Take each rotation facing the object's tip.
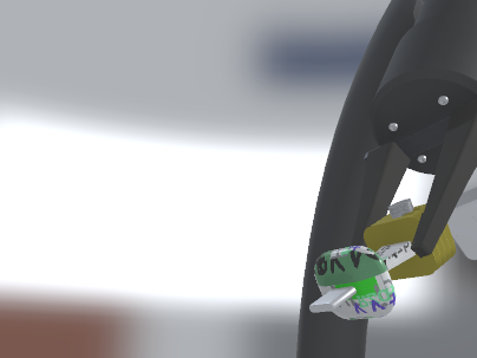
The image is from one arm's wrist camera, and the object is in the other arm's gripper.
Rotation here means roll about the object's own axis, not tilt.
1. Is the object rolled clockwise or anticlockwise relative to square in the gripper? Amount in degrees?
5° clockwise
